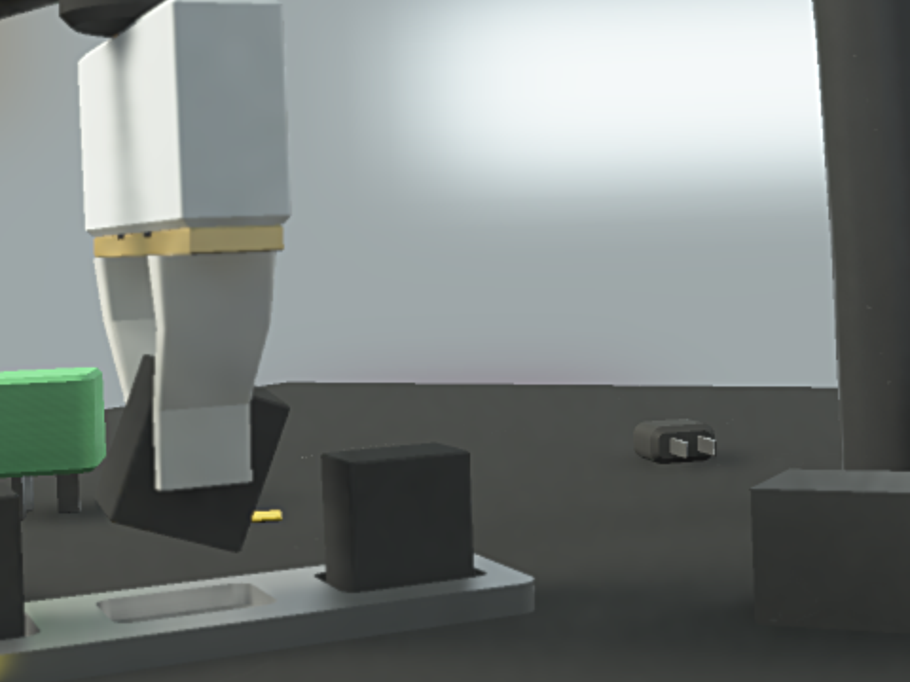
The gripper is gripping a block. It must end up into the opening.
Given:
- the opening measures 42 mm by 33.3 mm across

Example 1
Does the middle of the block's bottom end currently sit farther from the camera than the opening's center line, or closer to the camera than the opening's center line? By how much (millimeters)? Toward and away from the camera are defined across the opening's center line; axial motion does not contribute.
Can't tell exactly from this view: somewhere between 11.0 mm closer and 1.0 mm closer. I'd look again from closer, or from another side.

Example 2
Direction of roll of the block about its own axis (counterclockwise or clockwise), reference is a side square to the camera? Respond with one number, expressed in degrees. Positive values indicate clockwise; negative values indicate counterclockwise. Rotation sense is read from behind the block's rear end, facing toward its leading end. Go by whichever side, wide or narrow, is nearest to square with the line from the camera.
-16

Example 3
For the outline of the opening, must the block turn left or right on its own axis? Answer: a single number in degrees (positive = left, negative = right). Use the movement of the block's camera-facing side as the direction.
0
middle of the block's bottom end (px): (166, 525)
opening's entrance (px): (185, 602)
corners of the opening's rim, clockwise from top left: (92, 601), (248, 581), (281, 603), (116, 625)
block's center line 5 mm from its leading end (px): (172, 507)
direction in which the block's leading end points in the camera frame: [-0.32, 0.95, -0.03]
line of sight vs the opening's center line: 78°
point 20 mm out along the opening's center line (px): (182, 525)
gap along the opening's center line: 20.9 mm
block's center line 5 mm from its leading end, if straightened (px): (165, 506)
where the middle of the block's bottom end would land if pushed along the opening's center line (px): (169, 605)
